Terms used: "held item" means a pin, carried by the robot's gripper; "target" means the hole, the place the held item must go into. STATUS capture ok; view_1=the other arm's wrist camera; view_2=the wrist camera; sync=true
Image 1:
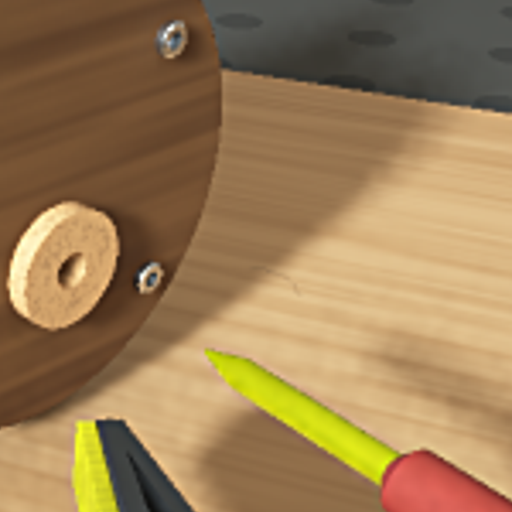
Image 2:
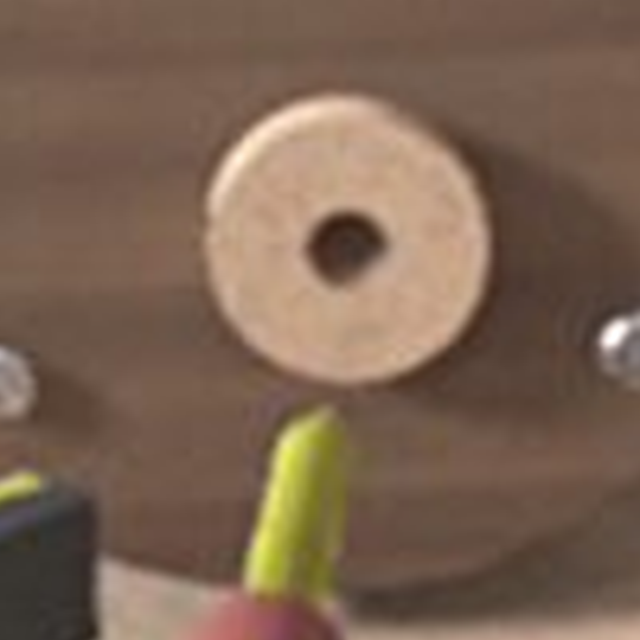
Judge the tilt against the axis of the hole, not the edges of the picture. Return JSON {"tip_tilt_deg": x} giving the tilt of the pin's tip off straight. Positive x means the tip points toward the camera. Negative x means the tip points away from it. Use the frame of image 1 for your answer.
{"tip_tilt_deg": -5}

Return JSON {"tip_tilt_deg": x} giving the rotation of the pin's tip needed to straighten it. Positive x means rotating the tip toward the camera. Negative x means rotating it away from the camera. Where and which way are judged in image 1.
{"tip_tilt_deg": 5}

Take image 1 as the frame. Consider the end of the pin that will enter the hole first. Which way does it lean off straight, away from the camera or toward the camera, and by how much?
Away from the camera, 5°

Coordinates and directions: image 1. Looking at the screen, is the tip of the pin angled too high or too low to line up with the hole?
Too high

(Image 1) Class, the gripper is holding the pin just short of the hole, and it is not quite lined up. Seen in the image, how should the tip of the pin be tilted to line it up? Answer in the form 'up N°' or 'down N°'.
down 3°

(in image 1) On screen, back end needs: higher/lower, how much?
Higher, 3°

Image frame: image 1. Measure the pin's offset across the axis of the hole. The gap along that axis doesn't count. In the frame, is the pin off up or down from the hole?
down

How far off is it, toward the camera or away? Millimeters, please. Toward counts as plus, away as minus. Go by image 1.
+1 mm
